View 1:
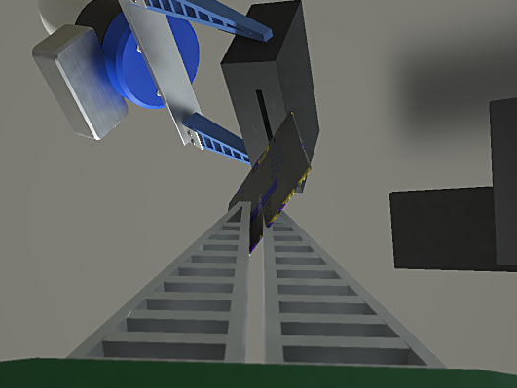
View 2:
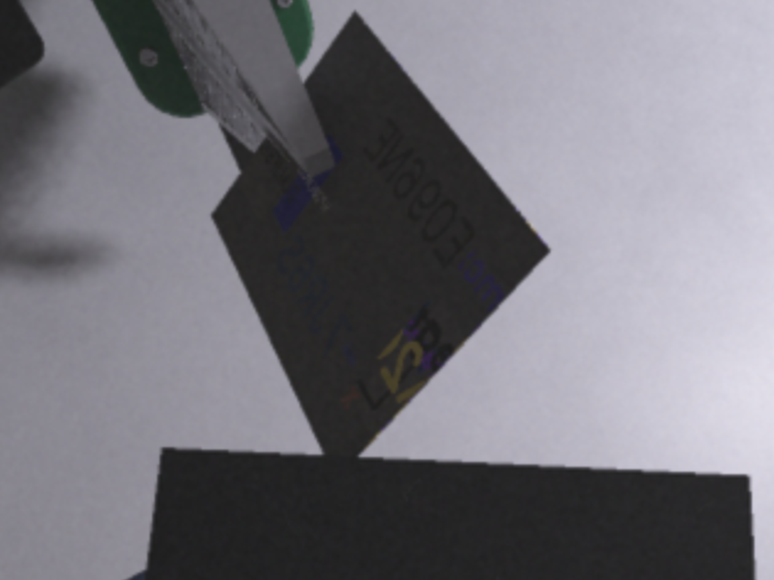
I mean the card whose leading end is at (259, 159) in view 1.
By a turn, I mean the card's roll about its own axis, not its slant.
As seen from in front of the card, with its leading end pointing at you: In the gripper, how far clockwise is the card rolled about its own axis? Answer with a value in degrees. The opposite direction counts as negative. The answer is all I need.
-31.6
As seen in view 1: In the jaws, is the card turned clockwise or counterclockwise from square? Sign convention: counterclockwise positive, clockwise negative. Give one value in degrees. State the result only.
-31.6
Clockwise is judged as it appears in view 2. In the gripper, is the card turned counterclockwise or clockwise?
Counterclockwise
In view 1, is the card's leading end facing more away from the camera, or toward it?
Away
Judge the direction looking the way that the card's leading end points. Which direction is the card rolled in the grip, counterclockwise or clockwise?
Clockwise
